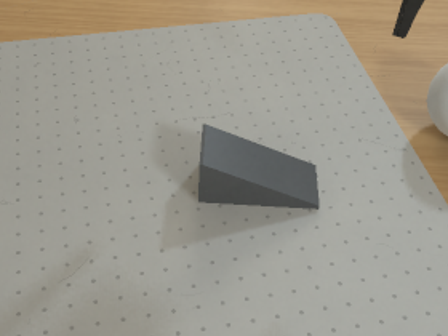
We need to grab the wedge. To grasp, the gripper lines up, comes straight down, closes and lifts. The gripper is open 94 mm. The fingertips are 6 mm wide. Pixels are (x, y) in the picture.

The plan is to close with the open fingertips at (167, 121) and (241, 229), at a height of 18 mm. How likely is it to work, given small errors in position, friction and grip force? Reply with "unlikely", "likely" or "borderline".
unlikely
